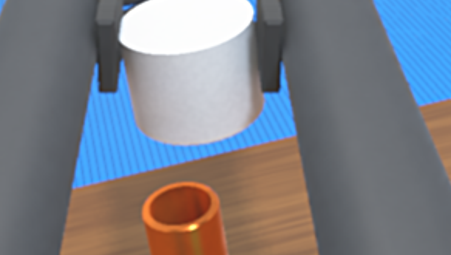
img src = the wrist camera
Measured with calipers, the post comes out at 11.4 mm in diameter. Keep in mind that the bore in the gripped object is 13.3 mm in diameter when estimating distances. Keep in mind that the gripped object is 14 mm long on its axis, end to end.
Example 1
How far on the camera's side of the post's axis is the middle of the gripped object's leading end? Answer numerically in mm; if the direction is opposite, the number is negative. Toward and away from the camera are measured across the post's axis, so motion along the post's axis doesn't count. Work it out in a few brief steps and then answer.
Leading end at (199, 109), post at (180, 205)
Gap along the axis ≈ 16.1 mm
Pushed straight on, it lands at (216, 203)
Its miss has a component of 5.2 px closer to the camera
Scale that way ≈ 4.19 px/mm
Offset = 5.2 / 4.19 = 1.2 mm
Answer: 1.2

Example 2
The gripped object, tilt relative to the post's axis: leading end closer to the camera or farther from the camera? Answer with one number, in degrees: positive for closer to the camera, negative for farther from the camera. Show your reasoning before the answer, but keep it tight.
If it were straight, the gripped object would be seen about 59° from end-on
It's seen about 59° from end-on
Its top leans 59 - 59 = 0°
Answer: 0

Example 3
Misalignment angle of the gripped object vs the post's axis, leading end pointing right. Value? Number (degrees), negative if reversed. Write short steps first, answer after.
Leading end at (199, 109)
10 mm back along its center line: (188, 45)
If it were straight, that would be at (188, 45)
The difference has a component of 0.0 px left
At about 7.46 px/mm, that's 0.0 / 7.46 = 0.0 mm
Its top leans asin(0.0 / 10) = 0° that way
Answer: 0
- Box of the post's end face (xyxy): [141, 181, 218, 230]
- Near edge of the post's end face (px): (183, 229)
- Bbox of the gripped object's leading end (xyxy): [135, 76, 264, 146]
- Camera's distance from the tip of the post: 14.2 cm
